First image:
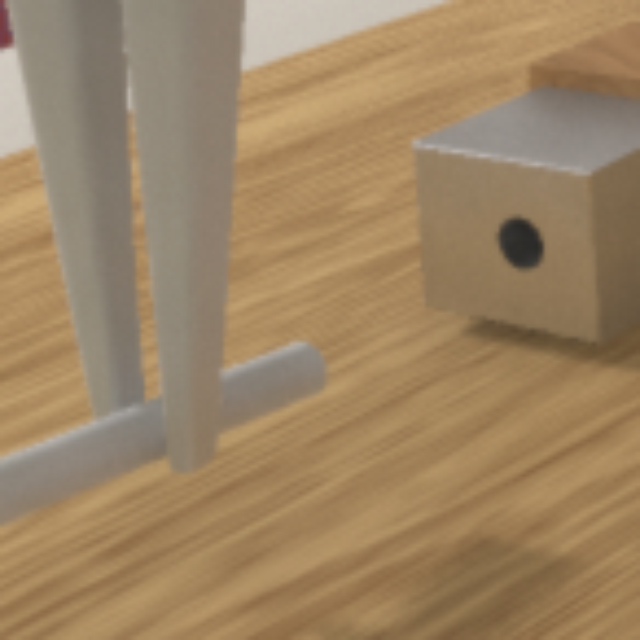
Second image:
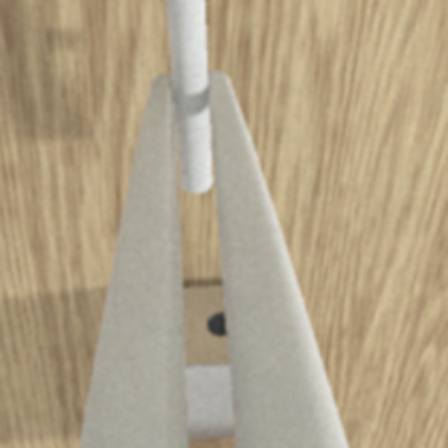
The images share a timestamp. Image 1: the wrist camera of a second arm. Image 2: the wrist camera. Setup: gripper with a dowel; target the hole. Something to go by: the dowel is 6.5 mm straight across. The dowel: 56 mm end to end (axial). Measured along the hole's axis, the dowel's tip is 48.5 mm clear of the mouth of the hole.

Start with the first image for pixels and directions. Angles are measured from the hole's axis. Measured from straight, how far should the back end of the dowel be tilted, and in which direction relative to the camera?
3°, away from the camera
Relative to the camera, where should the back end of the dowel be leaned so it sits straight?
Away from the camera
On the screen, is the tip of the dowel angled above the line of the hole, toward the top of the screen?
No
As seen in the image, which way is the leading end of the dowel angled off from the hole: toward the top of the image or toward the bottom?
bottom
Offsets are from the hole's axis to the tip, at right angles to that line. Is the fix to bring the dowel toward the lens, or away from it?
Away from the lens, 4.2 mm.
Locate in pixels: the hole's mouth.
(520, 243)
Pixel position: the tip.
(306, 368)
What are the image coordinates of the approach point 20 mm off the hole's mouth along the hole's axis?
(427, 291)
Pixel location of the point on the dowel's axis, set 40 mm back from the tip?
(56, 469)
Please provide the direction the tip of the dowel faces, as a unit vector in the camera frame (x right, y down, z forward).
[0.59, -0.30, 0.75]
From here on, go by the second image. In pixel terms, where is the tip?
(196, 181)
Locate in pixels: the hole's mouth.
(221, 324)
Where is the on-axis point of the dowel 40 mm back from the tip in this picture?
(186, 29)
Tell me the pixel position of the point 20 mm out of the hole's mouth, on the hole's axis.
(220, 269)
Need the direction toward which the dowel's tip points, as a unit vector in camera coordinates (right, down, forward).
[-0.05, 0.72, 0.69]
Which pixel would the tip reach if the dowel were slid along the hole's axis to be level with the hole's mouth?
(203, 328)
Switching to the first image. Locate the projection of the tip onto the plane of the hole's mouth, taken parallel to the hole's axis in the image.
(548, 242)
